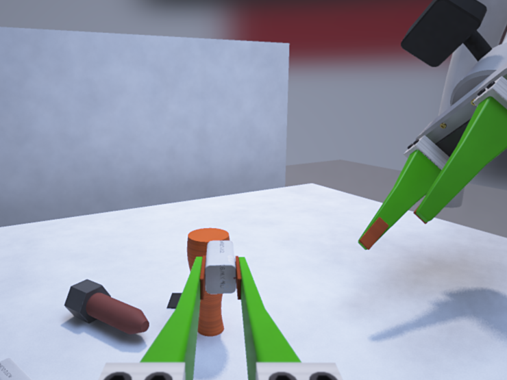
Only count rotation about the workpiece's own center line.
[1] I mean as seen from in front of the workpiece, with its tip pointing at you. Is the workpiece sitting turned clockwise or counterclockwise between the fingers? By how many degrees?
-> 1° clockwise
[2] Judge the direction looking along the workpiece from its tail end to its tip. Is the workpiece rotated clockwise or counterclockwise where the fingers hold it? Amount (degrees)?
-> 1° counterclockwise
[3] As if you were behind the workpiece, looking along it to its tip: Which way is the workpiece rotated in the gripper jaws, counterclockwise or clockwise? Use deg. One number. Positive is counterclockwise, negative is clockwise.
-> 1
